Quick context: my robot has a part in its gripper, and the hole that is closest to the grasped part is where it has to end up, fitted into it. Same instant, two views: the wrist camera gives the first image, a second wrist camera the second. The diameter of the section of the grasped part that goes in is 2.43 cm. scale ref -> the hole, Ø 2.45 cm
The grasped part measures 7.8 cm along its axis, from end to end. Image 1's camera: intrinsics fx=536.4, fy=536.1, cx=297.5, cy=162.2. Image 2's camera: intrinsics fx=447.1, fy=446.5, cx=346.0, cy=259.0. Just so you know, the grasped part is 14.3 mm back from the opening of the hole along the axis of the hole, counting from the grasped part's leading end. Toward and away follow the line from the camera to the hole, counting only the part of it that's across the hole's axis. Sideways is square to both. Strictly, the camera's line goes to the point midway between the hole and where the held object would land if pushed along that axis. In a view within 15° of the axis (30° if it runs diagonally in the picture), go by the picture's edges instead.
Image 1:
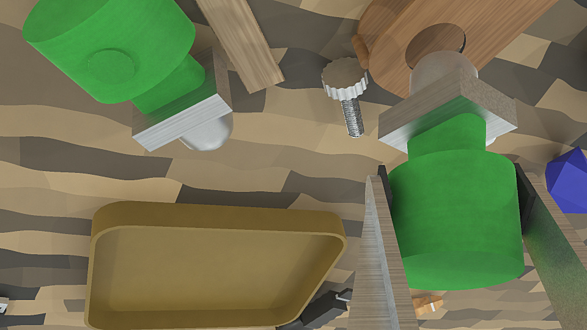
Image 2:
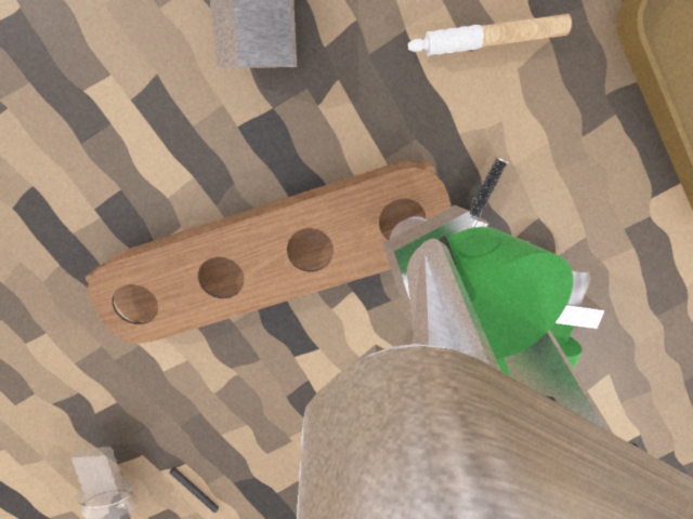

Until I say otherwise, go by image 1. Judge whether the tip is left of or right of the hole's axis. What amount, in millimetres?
0.7 mm left
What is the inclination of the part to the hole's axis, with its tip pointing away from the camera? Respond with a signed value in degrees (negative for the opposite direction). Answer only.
-2
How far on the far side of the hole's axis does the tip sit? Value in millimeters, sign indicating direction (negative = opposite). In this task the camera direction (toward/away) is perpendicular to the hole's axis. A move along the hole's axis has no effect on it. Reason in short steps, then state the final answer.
Image 1: tip at (442, 67), hole at (435, 49)
Image 2: tip at (407, 238), hole at (402, 221)
Let g be the gap along the axis, d the offset away from image 1's camera, and s the offset to the right in image 1
s ≈ -0.7 mm
In image 1 it looks 7.3 mm out along the axis: 0.71 g + 0.71 d = 7.3
In image 2 it looks 8.3 mm out along the axis: 0.33 g - 0.8 d - 0.49 s = 8.3
Solving: g = 14.3 mm, d = -4.0 mm
Final answer: -4.0
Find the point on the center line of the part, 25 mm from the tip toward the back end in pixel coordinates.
(444, 124)
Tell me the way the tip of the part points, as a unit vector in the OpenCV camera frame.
[0.10, -0.88, 0.46]
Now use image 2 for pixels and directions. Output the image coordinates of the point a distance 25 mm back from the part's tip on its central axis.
(435, 255)
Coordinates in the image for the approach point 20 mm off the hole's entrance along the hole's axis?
(408, 234)
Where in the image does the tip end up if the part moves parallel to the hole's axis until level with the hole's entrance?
(403, 229)
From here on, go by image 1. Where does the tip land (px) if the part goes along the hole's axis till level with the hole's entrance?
(430, 43)
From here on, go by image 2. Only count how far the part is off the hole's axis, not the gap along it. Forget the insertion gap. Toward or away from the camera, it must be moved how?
Toward the camera
